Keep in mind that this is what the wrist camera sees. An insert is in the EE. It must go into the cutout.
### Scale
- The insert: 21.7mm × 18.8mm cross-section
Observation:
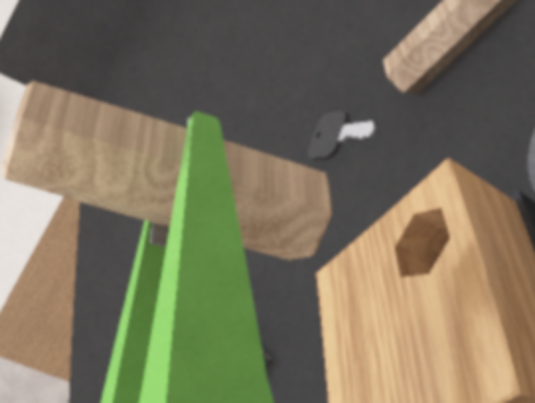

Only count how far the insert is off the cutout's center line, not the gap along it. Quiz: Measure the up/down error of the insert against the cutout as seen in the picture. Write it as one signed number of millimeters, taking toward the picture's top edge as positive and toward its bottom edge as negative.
-7.0 mm

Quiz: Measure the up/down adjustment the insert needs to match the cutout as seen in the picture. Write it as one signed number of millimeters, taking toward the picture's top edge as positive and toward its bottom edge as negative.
+7.0 mm

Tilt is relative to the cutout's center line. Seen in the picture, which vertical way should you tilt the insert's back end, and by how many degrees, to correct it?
Up, 9°

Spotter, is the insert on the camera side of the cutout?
Yes

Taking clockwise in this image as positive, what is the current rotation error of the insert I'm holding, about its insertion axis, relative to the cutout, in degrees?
+4°

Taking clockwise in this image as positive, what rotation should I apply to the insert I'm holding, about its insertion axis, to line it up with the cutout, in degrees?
-4°

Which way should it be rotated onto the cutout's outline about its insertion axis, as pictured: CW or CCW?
CCW

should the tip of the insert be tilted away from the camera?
yes

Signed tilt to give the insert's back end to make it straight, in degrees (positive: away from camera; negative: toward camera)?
-5°

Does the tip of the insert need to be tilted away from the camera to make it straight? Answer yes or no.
yes
